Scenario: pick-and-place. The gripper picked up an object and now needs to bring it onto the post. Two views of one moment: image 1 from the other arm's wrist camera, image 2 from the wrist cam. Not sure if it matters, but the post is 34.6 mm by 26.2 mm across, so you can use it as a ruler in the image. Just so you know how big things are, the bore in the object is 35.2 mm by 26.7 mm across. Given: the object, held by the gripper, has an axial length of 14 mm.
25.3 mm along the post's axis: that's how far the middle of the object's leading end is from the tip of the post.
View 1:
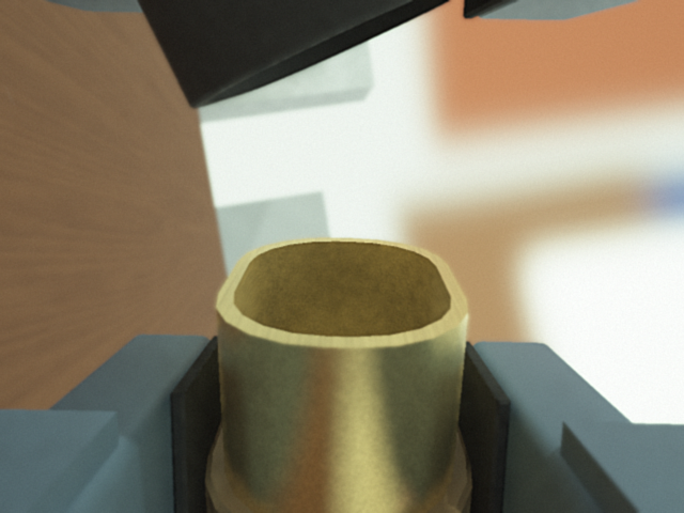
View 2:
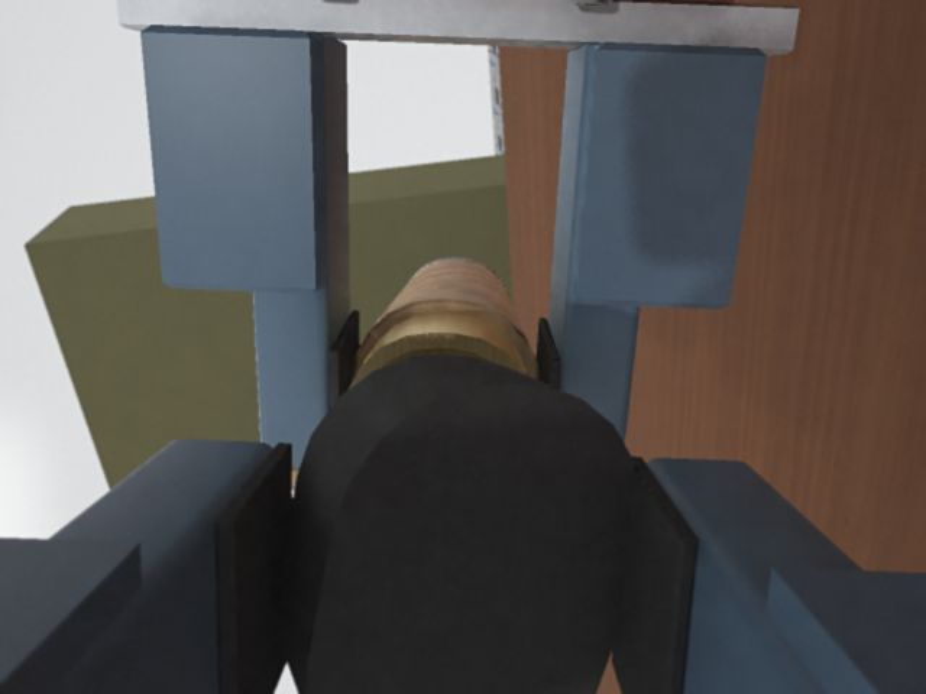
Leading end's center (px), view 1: [348, 42]
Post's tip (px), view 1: [342, 278]
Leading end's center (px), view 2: [429, 537]
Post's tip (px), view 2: [439, 458]
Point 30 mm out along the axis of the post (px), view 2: [428, 557]
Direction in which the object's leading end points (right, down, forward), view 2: [-0.41, -0.18, 0.90]
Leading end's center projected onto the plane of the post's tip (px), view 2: [439, 458]
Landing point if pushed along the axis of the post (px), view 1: [343, 278]

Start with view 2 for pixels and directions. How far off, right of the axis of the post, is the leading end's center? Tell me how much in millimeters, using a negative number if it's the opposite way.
0

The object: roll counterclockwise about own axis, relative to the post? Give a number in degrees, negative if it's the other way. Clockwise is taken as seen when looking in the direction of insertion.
-10

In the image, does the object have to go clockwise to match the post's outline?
No.

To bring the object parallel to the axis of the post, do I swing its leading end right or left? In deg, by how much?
24° right

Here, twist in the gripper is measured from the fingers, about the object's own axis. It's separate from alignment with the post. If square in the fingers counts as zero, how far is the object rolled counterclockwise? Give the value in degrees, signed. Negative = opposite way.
-10
